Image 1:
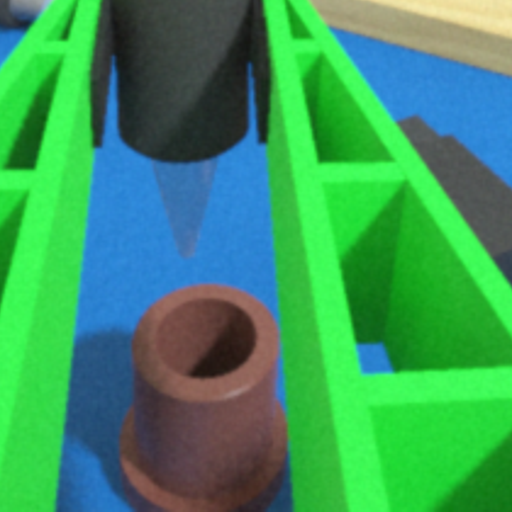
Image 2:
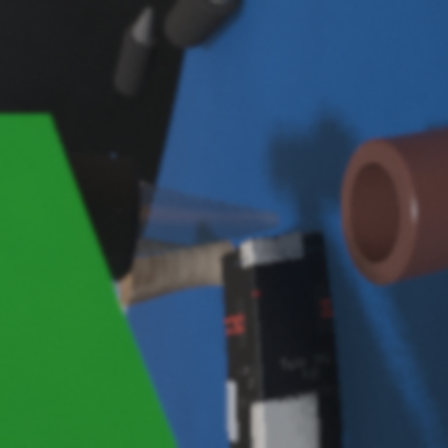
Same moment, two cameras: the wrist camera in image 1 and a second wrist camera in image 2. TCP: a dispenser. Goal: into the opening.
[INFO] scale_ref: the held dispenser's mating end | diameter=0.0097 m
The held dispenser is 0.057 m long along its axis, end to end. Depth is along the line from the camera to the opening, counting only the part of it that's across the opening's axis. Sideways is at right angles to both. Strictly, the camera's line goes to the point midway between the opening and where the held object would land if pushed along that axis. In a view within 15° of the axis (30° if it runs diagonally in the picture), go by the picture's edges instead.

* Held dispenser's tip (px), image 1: [186, 253]
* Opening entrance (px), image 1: [206, 336]
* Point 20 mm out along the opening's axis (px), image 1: [208, 215]
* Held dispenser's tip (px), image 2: [276, 219]
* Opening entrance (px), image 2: [373, 212]
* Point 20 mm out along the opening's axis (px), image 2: [216, 234]
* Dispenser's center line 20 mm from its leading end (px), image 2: [111, 219]
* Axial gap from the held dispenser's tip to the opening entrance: 11.2 mm
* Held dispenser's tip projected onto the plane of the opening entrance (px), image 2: [358, 207]
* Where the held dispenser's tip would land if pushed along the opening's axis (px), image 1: [186, 318]
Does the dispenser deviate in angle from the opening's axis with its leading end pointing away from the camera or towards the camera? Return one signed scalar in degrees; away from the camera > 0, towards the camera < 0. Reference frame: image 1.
-6
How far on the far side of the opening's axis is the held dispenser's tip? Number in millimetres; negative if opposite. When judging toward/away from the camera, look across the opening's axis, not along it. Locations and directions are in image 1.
3.1
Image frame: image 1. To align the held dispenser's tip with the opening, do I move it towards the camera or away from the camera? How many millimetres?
Towards, 3.1 mm
